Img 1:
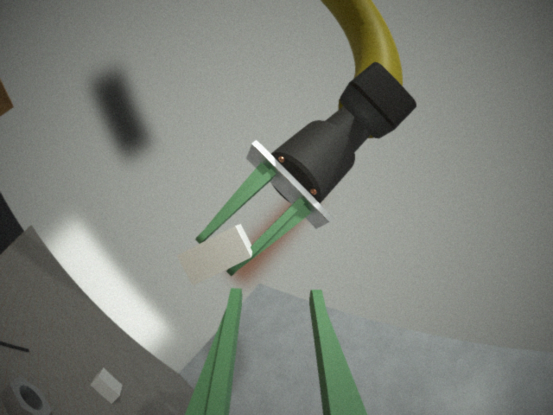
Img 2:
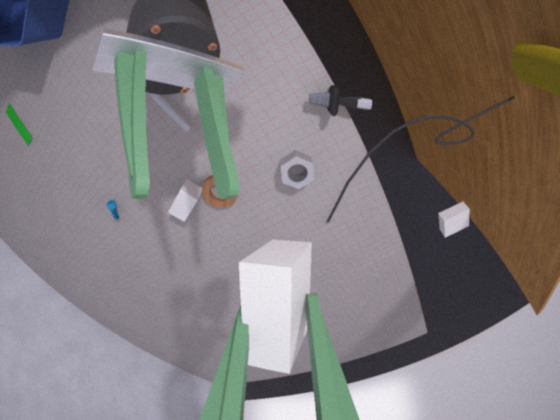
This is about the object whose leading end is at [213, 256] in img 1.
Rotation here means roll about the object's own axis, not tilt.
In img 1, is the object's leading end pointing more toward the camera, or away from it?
Toward
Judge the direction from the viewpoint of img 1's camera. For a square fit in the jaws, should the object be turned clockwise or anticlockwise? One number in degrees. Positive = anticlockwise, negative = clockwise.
18
